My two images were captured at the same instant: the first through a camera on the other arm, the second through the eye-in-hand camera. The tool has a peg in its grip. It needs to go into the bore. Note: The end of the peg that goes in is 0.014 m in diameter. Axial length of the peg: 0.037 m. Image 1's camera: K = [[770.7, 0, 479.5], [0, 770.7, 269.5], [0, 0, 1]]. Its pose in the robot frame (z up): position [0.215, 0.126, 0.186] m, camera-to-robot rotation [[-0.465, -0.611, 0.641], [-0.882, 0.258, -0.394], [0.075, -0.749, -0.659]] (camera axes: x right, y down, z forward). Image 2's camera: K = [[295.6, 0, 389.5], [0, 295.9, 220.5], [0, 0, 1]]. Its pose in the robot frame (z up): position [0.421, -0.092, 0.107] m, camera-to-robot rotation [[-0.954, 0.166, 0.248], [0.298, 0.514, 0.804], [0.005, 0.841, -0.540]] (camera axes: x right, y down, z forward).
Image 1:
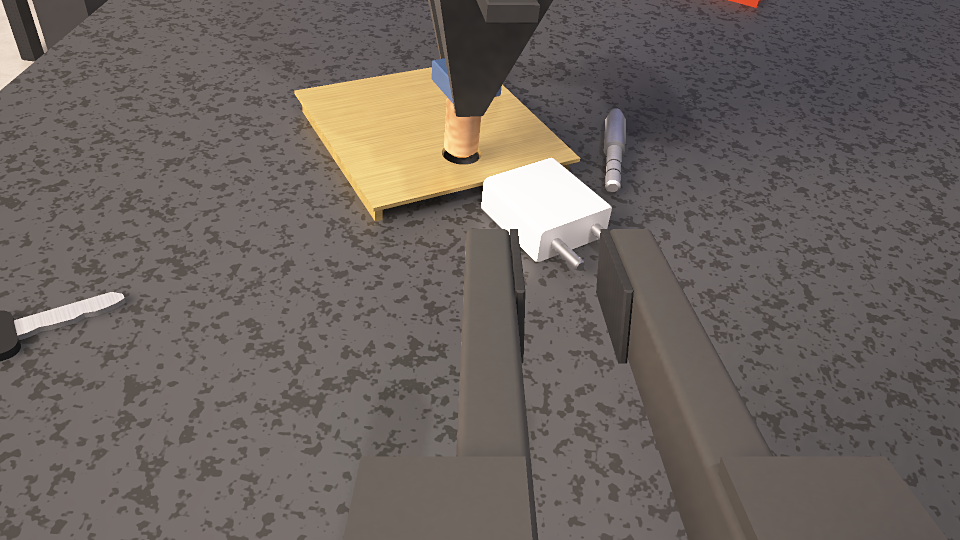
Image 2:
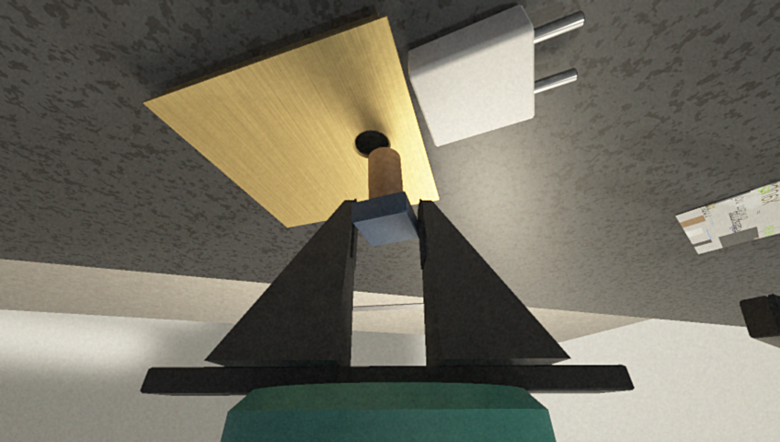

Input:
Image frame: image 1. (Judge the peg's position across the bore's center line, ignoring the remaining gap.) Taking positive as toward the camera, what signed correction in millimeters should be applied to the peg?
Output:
-5.7 mm

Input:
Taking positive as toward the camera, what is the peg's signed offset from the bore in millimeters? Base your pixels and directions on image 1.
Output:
+5.7 mm

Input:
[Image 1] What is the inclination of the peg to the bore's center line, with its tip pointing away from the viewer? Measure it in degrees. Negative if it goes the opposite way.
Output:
2
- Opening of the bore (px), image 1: [461, 153]
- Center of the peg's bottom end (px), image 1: [460, 150]
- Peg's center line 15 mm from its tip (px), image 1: [463, 119]
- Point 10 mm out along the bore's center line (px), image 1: [463, 132]
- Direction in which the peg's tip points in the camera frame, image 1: [-0.08, 0.72, 0.68]
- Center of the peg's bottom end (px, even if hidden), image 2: [384, 156]
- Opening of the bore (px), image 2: [371, 145]
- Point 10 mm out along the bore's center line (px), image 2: [371, 162]
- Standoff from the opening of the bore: 5.0 mm
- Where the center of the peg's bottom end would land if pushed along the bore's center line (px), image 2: [384, 148]
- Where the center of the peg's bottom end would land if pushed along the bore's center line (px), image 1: [460, 160]

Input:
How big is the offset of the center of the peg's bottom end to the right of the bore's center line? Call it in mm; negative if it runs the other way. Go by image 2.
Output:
5.6

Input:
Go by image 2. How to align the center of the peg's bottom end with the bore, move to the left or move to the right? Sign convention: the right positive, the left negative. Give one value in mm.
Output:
-5.6
